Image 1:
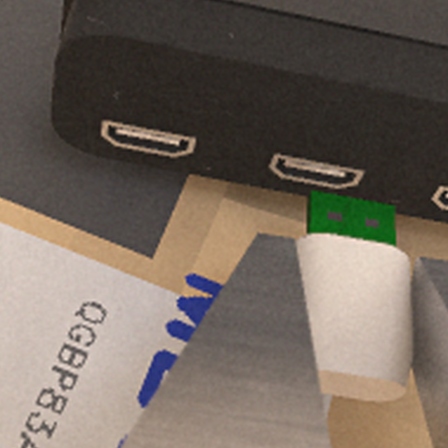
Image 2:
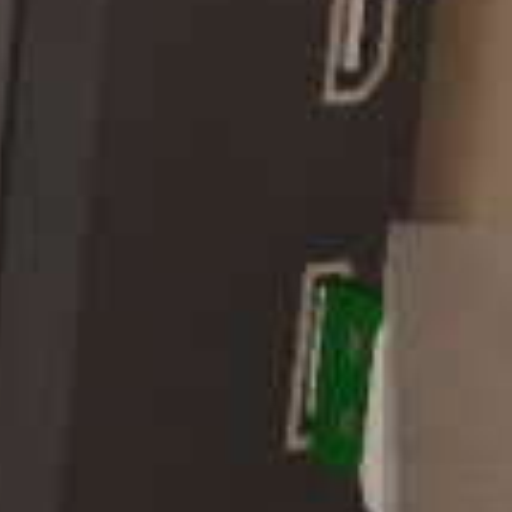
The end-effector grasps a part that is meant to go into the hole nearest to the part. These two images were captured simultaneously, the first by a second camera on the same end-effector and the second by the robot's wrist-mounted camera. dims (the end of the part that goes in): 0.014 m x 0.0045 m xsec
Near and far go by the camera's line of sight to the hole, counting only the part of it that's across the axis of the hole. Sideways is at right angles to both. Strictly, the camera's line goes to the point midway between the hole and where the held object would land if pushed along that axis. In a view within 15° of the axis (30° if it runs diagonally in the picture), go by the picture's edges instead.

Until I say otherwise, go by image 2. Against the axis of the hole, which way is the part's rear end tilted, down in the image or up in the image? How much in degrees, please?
0°
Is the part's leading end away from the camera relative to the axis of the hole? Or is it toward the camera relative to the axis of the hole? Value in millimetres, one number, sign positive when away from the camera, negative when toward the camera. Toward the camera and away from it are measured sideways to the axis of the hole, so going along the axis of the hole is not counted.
-8.9
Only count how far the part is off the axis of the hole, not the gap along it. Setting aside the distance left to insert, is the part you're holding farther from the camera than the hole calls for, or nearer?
Nearer
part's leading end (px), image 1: (349,203)
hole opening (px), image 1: (314,172)
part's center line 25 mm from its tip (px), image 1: (349,351)
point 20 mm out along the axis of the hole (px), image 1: (310,275)
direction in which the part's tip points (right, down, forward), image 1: [0.08, -0.74, 0.67]
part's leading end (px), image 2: (336,361)
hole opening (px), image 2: (326,353)
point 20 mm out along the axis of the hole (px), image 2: (491,440)
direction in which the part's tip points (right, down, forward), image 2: [-0.60, -0.14, 0.79]
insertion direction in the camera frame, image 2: [-0.60, -0.15, 0.79]
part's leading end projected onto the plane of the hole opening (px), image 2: (258,319)
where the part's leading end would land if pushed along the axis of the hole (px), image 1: (349,153)
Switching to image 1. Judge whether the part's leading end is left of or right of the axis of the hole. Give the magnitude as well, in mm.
right, 6.0 mm
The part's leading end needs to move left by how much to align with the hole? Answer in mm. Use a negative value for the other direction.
+6.0
